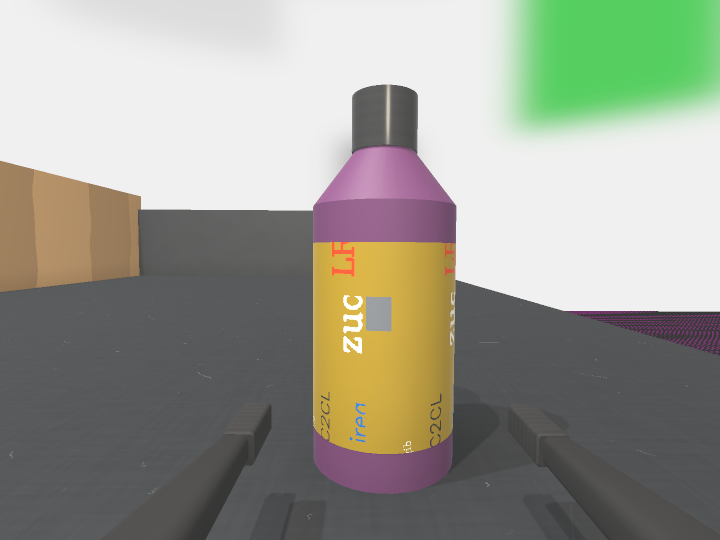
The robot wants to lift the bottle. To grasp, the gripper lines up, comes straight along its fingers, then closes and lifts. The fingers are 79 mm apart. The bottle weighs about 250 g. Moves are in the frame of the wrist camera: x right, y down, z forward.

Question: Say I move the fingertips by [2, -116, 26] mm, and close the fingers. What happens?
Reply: A finger catches its edge, and pushes it aside.

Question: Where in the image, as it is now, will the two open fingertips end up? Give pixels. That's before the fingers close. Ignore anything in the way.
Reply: [292, 103] and [489, 104]

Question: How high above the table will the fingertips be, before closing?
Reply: 148 mm

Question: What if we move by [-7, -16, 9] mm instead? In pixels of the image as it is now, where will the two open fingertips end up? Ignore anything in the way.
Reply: [258, 363] and [479, 364]

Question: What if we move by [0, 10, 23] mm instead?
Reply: [285, 418] and [485, 419]

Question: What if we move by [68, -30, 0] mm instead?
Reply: [474, 326] and [710, 328]
